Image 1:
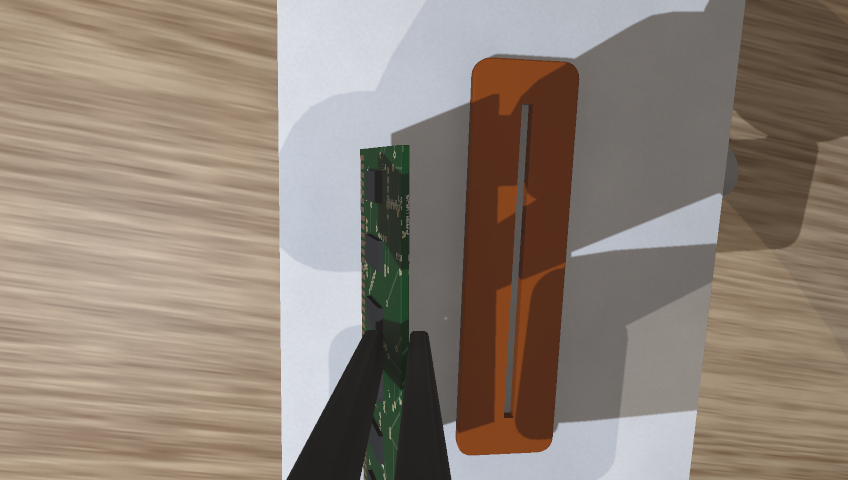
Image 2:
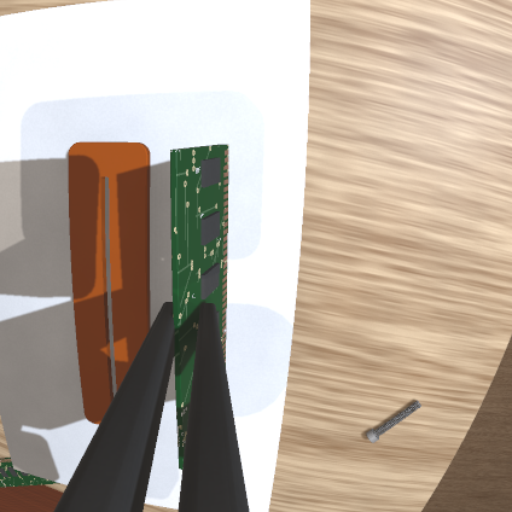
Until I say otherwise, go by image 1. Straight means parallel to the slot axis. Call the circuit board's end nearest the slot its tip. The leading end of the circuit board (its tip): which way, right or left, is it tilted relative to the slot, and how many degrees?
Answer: Left, 11.1°
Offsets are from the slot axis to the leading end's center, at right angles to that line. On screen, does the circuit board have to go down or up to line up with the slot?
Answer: Up
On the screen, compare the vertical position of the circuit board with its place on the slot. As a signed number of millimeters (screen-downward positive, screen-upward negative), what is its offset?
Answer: +10.8 mm
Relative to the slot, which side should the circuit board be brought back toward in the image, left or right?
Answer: Right
